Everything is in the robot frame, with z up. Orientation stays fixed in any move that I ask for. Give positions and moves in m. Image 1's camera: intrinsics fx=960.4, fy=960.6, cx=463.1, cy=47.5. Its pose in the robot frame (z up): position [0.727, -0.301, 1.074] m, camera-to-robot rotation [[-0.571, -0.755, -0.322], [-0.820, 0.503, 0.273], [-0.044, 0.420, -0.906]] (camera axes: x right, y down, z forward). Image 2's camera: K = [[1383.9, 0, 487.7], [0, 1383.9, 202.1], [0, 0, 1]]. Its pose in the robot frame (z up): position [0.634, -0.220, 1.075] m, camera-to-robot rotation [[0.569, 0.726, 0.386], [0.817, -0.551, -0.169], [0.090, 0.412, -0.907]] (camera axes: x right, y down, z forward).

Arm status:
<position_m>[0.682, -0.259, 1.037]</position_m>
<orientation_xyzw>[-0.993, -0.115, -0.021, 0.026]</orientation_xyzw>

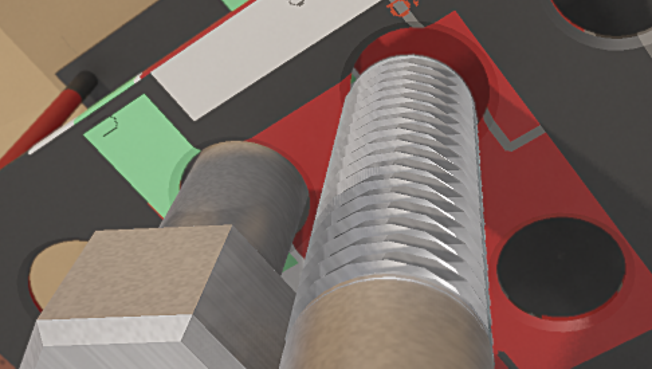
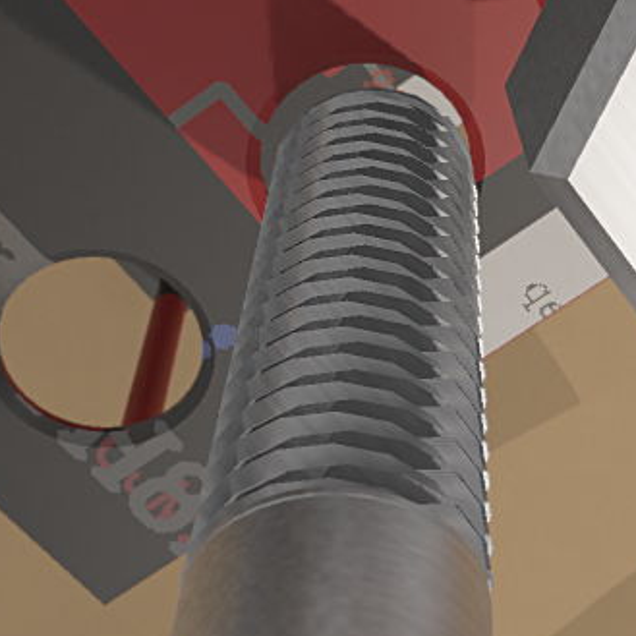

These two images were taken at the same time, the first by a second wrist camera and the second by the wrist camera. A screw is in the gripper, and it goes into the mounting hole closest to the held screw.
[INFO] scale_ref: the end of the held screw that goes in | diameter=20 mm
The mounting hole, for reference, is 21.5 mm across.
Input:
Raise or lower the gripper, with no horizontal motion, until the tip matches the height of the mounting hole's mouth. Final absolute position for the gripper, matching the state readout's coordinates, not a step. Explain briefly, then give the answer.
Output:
Now at [0.682, -0.259, 1.037]
Move by [0.000, 0.000, -0.004]
x: 0.682 + 0.000 = 0.682
y: -0.259 + 0.000 = -0.259
z: 1.037 - 0.004 = 1.033
Final answer: [0.682, -0.259, 1.033]

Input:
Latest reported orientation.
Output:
[-0.993, -0.115, -0.021, 0.026]
